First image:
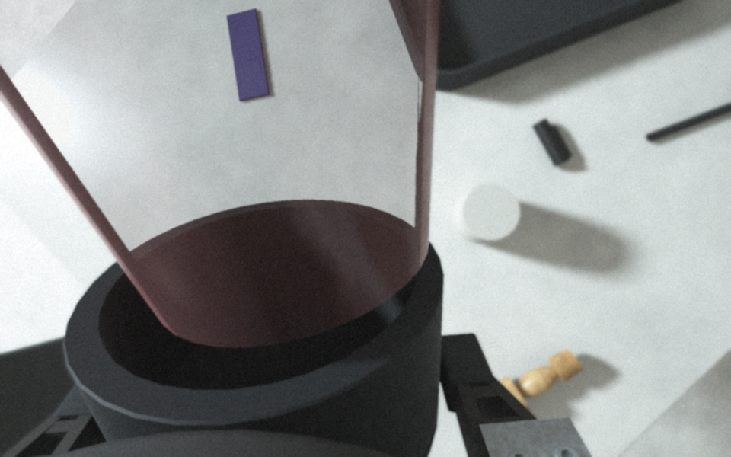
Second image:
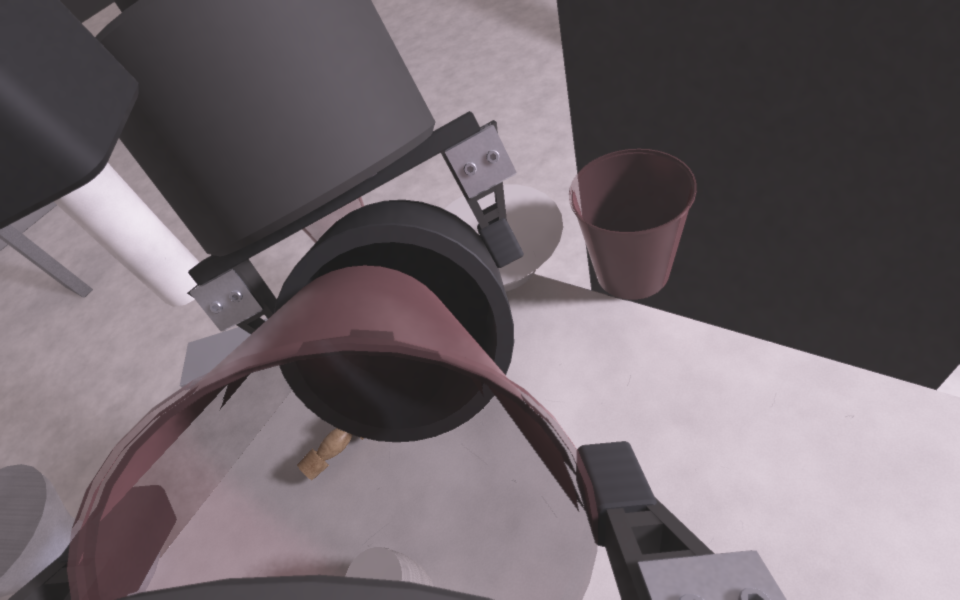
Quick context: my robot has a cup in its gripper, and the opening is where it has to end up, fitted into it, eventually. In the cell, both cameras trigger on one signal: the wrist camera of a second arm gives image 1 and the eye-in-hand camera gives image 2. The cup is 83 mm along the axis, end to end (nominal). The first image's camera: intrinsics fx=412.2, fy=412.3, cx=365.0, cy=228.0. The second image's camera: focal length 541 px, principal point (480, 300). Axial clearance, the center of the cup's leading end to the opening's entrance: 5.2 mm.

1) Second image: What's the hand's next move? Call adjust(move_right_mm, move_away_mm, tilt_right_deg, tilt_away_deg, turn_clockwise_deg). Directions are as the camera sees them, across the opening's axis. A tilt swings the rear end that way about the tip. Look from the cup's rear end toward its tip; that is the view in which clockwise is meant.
adjust(7.2, -2.6, -6, 3, 0)
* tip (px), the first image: (295, 253)
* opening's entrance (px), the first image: (266, 269)
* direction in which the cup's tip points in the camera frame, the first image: [0.17, 0.89, 0.43]
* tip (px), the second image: (367, 351)
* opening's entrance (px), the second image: (395, 341)
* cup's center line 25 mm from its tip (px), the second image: (365, 392)
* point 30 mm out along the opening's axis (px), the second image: (384, 392)
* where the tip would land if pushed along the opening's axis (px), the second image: (369, 343)
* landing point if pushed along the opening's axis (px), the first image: (298, 275)
